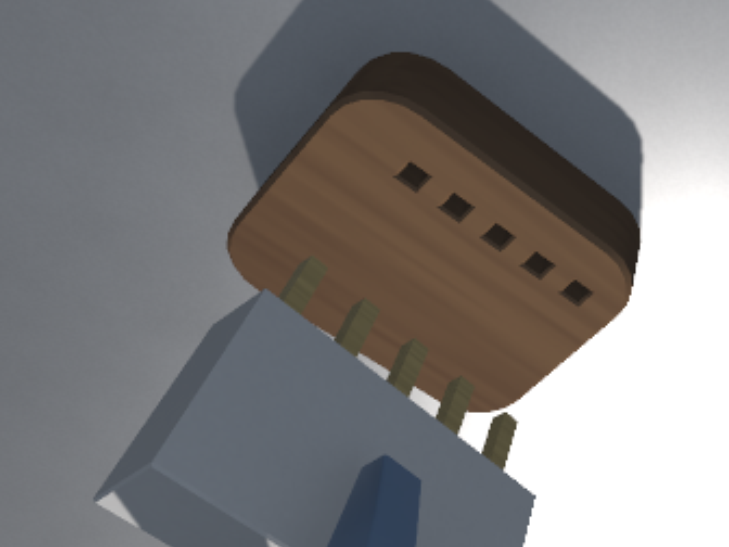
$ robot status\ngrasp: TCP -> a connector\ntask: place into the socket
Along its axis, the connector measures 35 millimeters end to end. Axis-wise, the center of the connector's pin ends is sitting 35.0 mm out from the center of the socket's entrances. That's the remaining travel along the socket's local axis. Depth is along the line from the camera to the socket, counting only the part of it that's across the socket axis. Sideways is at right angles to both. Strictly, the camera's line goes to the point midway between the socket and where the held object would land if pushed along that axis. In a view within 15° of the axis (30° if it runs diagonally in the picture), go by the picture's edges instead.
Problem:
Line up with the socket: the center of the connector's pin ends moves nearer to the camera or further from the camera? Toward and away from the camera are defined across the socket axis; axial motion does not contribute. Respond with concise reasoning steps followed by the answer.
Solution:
Leading end at (415, 347), socket at (497, 236)
Gap along the axis ≈ 35.0 mm
Pushed straight in, it lands at (481, 196)
Its miss has a component of 32.2 px nearer to the camera
Scale that way ≈ 5.11 px/mm
Offset = 32.2 / 5.11 = 6.3 mm
So: further
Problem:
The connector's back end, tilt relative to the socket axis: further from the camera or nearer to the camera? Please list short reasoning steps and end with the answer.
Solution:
If it were straight, the connector would be seen about 45° from end-on
It's seen about 47° from end-on
Its back end leans 47 - 45 = 2° further from the camera, so its leading end points nearer to the camera
So: further
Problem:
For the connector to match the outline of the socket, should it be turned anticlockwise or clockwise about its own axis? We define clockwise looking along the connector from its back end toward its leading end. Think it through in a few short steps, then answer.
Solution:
Across its leading end, its midline runs from (305, 259) to (511, 424)
Matched to the socket, that would run from (291, 271) to (525, 415)
So it's rolled about 9° clockwise
So: anticlockwise
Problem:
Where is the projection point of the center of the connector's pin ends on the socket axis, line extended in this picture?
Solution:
(436, 392)
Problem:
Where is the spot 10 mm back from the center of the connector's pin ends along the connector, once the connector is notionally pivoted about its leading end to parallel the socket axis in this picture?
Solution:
(390, 404)
